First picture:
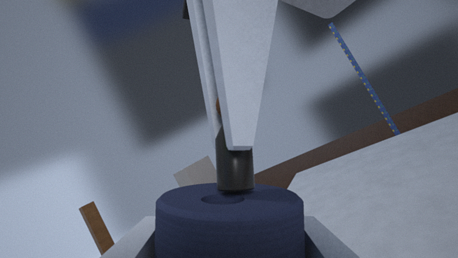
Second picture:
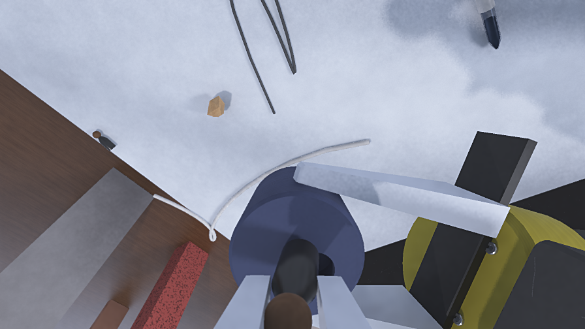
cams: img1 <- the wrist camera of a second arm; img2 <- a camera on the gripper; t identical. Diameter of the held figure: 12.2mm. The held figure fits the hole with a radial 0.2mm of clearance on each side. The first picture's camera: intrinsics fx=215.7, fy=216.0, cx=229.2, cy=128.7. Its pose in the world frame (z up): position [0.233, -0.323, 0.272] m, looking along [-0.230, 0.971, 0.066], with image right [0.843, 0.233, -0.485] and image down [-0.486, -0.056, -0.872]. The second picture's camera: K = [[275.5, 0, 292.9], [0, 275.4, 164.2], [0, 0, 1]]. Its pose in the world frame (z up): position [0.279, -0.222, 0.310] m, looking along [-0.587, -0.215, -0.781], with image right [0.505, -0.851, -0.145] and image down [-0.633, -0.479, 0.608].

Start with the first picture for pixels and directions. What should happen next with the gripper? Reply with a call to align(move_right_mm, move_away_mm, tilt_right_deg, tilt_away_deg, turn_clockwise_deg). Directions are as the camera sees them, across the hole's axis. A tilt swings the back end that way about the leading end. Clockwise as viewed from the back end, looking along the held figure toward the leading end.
align(-4.0, -6.8, 3, -6, 0)
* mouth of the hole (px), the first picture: [222, 198]
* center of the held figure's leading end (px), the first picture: [235, 189]
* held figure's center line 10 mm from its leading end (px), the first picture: [234, 158]
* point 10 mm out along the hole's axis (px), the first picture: [222, 163]
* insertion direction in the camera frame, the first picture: [0.00, 1.00, -0.08]
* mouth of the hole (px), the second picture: [316, 270]
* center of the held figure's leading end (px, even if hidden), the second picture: [300, 255]
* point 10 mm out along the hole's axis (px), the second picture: [318, 288]
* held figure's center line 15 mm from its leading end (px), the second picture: [294, 283]
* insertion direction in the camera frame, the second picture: [0.01, -0.17, 0.99]
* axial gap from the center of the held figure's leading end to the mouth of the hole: 1 mm
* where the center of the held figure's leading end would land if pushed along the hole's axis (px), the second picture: [300, 253]
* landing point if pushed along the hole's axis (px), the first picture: [235, 193]
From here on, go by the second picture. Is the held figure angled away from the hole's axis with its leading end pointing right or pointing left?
right
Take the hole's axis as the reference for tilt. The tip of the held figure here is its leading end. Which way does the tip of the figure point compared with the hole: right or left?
Right
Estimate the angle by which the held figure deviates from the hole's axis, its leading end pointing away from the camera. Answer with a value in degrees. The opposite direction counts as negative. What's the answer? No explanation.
0
